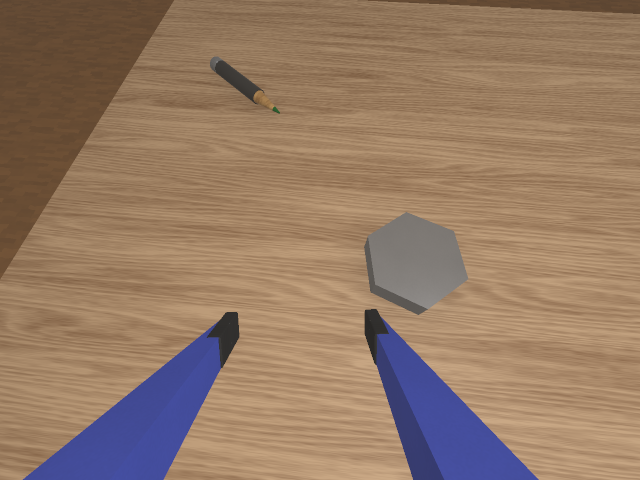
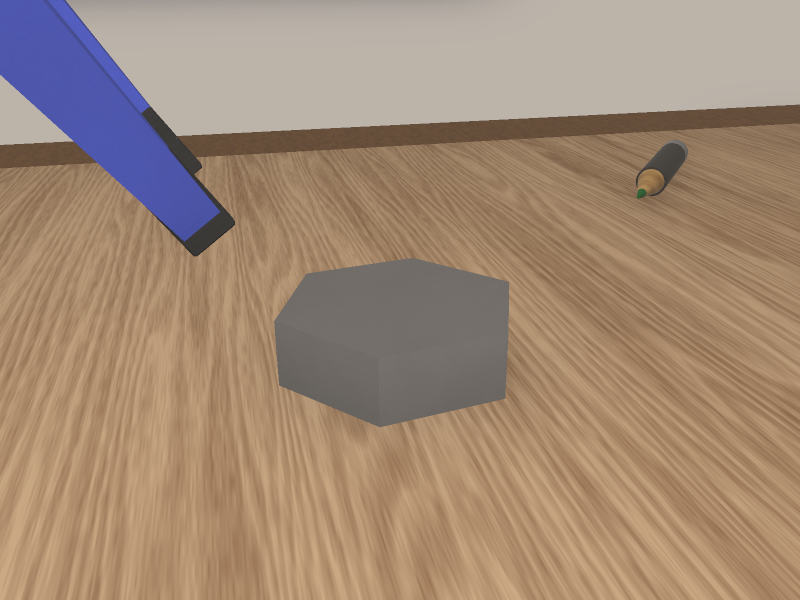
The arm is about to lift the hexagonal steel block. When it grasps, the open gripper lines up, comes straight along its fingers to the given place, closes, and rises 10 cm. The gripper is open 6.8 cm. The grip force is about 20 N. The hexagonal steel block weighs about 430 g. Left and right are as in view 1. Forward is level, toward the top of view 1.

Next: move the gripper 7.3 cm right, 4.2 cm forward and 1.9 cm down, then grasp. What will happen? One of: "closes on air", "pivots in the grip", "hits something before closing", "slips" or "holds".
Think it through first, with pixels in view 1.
Open fingertips: [363, 264] and [465, 262]
Their height above the table: 1.1 cm
Way in: clear.
The fingers overlap it by 1.3 cm from their tips.
Width at the pads: 5.8 cm
Once gripped, the pads press on it head-on.
Weight: about 430 g
Center of mass: [412, 261]
The pads can hold that.
Answer: holds

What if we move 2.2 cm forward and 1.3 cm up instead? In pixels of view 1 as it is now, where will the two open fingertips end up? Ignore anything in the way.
[237, 278] and [365, 276]

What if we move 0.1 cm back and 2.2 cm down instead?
[248, 332] and [359, 330]

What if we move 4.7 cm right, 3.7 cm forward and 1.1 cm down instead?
[324, 267] and [431, 265]
